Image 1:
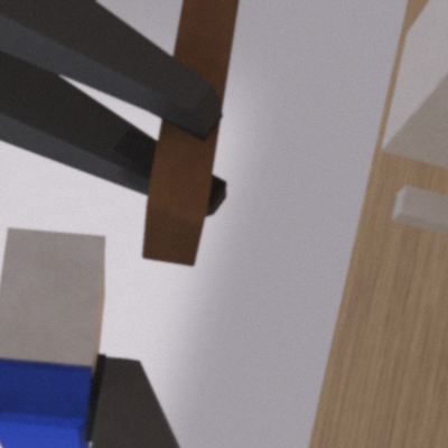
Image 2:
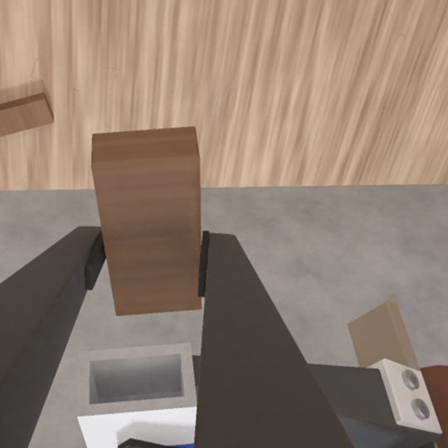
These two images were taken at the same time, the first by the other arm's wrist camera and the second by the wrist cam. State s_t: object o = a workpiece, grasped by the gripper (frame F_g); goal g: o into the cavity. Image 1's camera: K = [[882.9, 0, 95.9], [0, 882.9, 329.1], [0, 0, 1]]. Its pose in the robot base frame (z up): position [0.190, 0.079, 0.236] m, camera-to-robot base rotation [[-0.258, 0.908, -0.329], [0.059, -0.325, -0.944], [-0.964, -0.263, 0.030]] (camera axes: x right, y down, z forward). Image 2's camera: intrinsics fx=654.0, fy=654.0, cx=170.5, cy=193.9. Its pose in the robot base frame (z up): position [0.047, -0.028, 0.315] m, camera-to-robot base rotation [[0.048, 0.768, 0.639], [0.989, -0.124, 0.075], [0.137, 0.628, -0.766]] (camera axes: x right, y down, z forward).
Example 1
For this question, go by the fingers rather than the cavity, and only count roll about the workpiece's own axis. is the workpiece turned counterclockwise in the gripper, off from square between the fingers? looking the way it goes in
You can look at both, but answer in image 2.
yes
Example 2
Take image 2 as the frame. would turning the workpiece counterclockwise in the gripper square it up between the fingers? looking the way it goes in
no
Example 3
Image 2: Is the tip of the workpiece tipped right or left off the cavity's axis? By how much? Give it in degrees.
0°
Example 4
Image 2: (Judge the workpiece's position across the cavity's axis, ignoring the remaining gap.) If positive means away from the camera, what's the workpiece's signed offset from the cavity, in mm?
+14.0 mm
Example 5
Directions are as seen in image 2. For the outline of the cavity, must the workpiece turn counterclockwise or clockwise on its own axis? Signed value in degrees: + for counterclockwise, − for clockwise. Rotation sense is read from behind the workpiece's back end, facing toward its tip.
0
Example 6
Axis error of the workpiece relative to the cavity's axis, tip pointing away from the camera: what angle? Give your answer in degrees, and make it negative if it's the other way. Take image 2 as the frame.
-5
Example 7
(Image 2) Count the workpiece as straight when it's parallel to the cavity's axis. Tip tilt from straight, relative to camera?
5° toward the camera.
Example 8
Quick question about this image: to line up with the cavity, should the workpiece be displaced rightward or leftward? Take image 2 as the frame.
It should be displaced leftward.
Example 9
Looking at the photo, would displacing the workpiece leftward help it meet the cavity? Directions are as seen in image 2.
Yes
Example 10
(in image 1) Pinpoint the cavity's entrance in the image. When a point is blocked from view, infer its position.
x=60, y=264
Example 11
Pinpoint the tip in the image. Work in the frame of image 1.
x=171, y=239
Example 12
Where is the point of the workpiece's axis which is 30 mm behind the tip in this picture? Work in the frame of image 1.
x=203, y=47
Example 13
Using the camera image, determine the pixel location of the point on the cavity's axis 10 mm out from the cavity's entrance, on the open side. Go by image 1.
x=68, y=197
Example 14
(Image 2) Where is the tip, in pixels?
x=158, y=297
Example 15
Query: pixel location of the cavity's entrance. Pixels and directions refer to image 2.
x=136, y=378
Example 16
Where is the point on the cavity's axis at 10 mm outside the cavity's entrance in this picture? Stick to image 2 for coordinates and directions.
x=132, y=351
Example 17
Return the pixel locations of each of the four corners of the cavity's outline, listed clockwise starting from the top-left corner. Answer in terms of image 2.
x=89, y=361, x=180, y=353, x=184, y=396, x=89, y=404
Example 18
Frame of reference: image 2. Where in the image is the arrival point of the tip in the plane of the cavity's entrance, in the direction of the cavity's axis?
x=158, y=305
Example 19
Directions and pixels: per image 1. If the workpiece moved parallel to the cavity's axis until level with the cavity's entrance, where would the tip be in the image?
x=169, y=259
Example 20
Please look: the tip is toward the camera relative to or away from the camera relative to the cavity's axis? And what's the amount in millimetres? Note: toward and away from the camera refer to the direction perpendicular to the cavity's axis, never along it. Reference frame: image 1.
toward, 5.3 mm
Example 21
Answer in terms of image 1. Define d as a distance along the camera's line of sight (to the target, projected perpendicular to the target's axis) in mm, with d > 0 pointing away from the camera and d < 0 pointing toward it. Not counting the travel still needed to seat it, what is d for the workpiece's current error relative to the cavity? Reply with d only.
-5.3
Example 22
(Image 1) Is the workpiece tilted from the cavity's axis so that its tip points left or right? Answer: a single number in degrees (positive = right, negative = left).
-5
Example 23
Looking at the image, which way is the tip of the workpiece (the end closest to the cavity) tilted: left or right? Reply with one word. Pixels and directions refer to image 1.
left
